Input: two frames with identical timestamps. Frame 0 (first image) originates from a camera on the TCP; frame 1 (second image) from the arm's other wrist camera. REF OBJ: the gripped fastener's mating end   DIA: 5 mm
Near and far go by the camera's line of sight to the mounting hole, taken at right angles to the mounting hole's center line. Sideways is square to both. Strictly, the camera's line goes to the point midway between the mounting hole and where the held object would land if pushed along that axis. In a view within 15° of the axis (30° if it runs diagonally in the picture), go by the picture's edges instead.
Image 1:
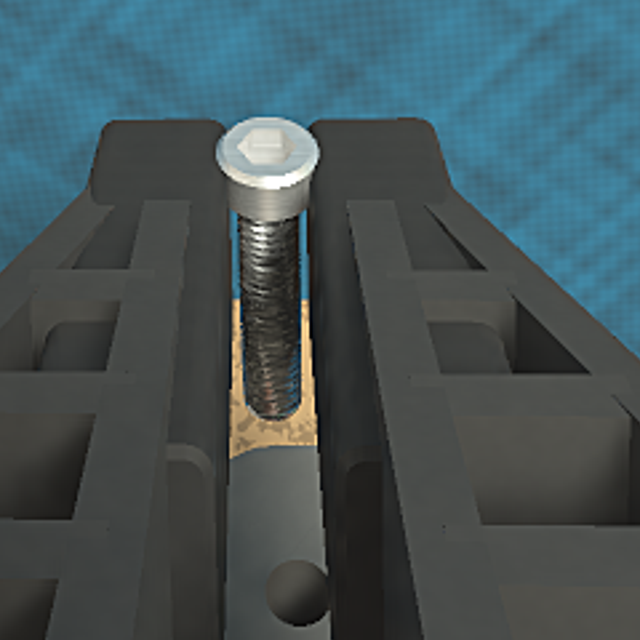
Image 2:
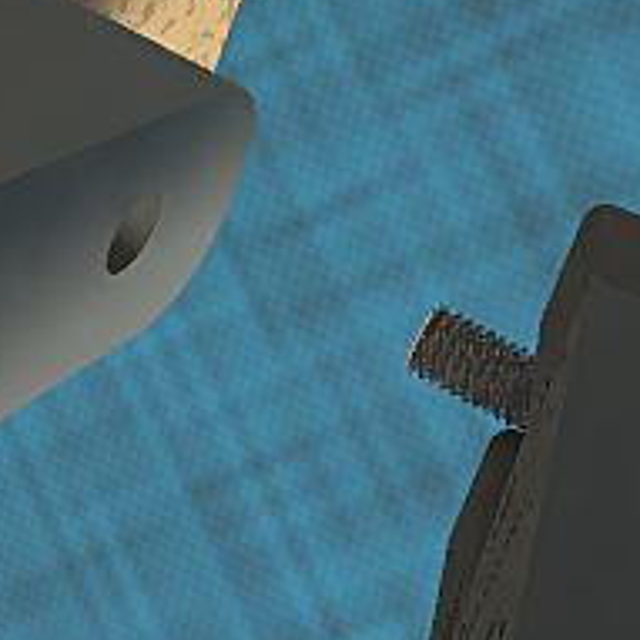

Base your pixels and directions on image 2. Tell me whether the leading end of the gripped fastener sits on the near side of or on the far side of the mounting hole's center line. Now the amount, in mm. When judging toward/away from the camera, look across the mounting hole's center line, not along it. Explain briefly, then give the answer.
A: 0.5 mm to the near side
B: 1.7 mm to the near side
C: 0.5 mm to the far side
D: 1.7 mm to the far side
Image 2: tip at (423, 336), mounting hole at (134, 233)
Image 1: tip at (272, 397), mounting hole at (298, 592)
Let g be the gap along the axis, d the offset away from image 2's camera, and s the offset downward in image 2
s ≈ -3.1 mm
In image 2 it looks 19.5 mm out along the axis: 0.93 g + 0.36 d + 0.01 s = 19.5
In image 1 it looks 13.6 mm out along the axis: 0.55 g + 0.75 d - 0.37 s = 13.6
Solving: g = 20.4 mm, d = 1.7 mm
Answer: D
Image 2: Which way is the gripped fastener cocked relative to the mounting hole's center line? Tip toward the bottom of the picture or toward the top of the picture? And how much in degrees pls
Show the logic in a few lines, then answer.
Tip at (423, 336)
10 mm back along its center line: (559, 410)
If it were straight, that would be at (559, 410)
The difference has a component of 0.0 px toward the bottom of the picture
At about 16.47 px/mm, that's 0.0 / 16.47 = 0.0 mm
Its back end leans asin(0.0 / 10) = 0° that way
Answer: 0 deg
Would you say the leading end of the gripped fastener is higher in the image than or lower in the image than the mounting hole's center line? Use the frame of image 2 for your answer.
Higher
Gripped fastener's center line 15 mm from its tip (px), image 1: (269, 262)
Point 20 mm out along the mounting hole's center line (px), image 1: (297, 432)
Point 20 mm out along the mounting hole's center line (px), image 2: (392, 377)
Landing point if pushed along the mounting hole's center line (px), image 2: (168, 195)
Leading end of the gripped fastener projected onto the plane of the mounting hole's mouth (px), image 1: (275, 557)
